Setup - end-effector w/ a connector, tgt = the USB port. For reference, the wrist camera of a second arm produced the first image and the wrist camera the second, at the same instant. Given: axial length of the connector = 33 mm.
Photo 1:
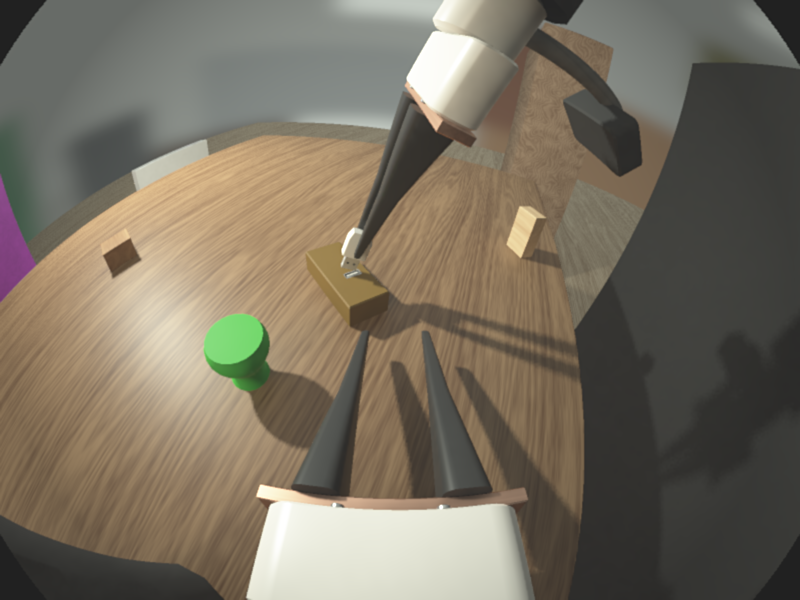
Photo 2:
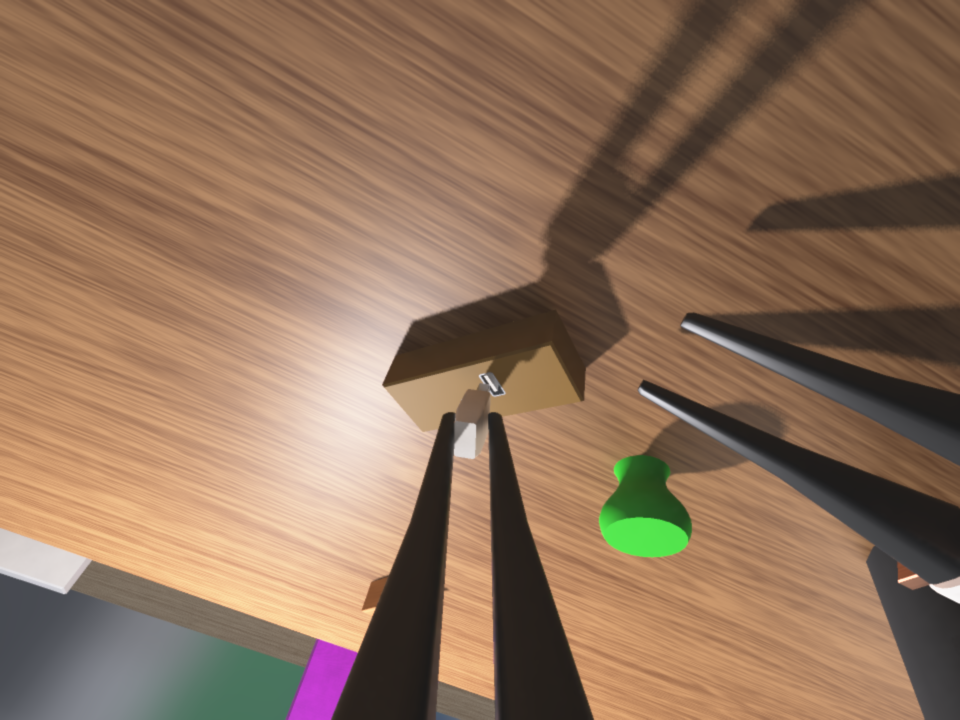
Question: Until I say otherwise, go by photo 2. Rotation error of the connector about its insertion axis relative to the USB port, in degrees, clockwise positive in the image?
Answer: +26
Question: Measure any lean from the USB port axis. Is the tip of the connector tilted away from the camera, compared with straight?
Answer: Yes
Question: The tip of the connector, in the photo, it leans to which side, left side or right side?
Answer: right
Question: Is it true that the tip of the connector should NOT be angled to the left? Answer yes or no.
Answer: no
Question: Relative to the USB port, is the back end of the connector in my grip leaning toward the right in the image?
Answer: No
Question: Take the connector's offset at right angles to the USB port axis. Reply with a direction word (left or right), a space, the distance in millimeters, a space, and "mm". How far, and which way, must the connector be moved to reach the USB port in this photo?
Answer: right 2.2 mm
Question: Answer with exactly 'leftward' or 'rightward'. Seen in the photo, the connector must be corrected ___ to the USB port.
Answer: rightward
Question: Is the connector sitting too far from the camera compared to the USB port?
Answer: Yes
